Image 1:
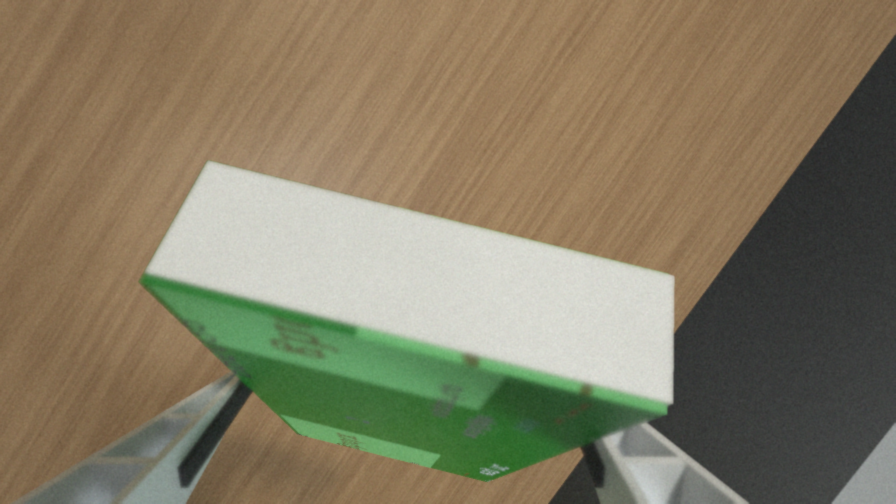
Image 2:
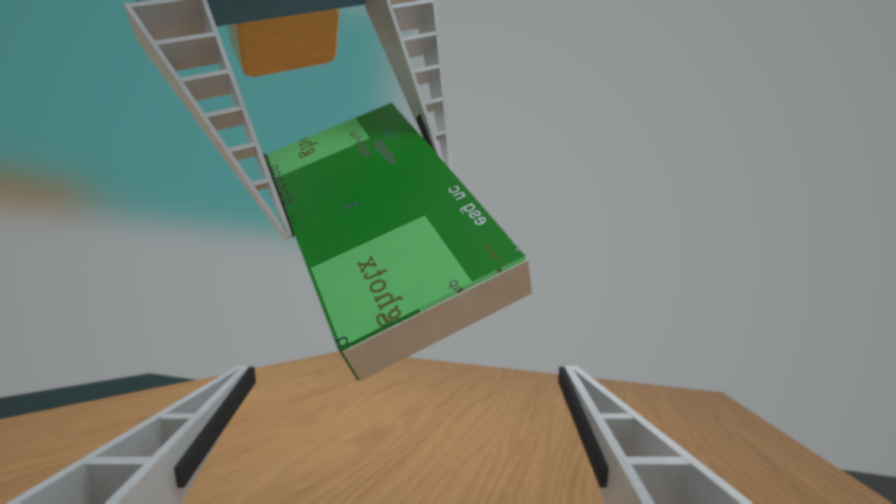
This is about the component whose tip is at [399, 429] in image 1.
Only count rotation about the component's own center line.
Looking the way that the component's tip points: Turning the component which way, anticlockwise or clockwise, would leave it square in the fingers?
anticlockwise

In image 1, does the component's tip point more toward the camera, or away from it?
away

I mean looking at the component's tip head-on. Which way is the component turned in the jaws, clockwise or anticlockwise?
anticlockwise
